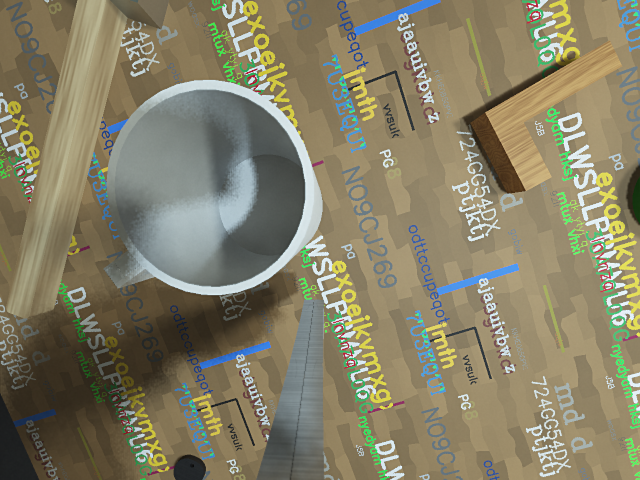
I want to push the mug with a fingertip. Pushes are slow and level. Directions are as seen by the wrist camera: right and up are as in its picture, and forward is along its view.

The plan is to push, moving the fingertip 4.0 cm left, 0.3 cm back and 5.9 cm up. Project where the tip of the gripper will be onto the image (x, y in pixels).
(249, 215)

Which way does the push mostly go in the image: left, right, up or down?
up

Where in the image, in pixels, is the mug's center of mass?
(245, 207)

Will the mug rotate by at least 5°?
No.

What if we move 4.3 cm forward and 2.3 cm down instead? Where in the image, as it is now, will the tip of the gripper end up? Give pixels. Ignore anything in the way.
(315, 321)

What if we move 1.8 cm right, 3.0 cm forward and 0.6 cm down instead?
(338, 305)
